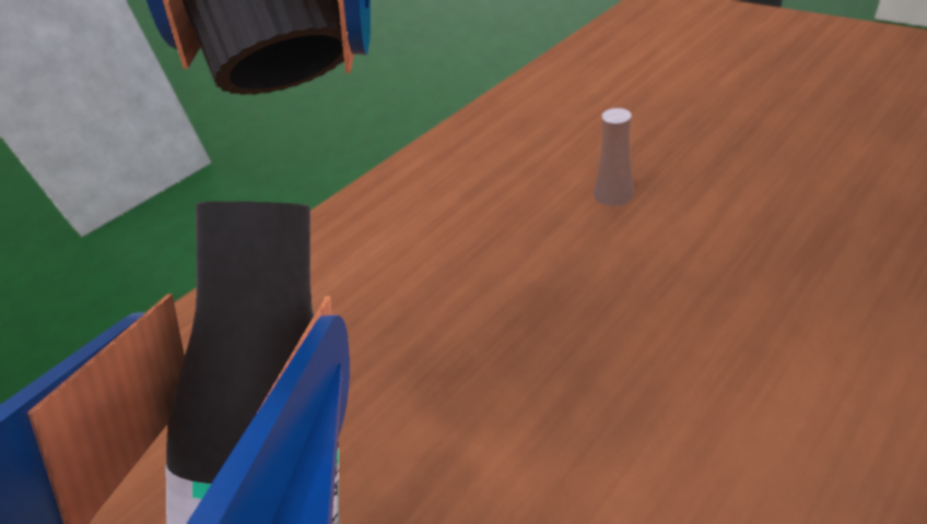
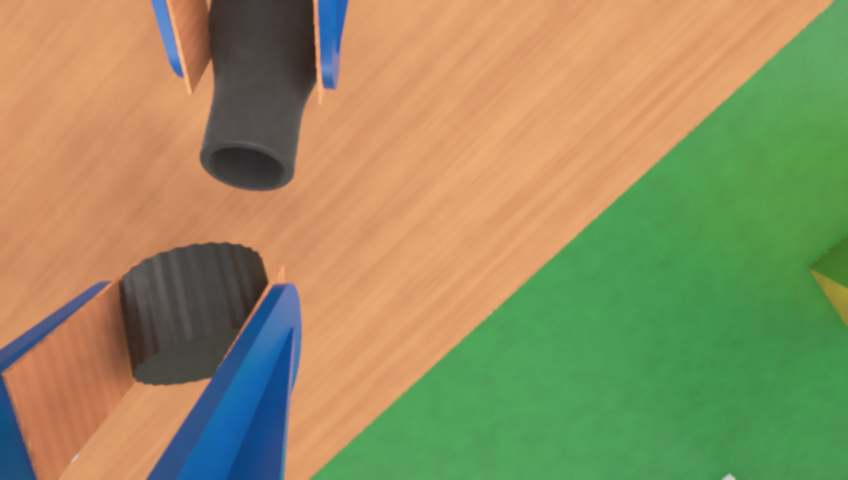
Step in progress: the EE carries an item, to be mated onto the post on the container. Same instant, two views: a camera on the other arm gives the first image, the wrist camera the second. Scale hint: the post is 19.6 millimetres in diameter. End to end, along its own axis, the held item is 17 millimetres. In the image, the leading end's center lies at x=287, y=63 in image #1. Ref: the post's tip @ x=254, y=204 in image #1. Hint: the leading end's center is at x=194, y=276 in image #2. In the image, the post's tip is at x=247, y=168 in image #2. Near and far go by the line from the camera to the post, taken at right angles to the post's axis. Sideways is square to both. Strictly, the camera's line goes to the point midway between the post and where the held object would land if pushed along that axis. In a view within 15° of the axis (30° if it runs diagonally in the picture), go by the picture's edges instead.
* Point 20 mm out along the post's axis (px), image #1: x=253, y=92
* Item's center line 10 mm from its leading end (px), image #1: x=267, y=10
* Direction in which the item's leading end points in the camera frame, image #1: [0.36, 0.93, 0.04]
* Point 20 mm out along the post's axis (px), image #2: x=231, y=254
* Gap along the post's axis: 25 mm
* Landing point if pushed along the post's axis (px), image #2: x=217, y=166
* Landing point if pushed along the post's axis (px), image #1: x=288, y=204
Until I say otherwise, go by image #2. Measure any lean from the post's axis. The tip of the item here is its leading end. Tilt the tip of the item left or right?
Right
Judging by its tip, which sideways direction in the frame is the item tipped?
Left
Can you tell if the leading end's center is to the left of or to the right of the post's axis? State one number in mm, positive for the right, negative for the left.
-6
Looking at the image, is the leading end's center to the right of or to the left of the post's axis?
Left
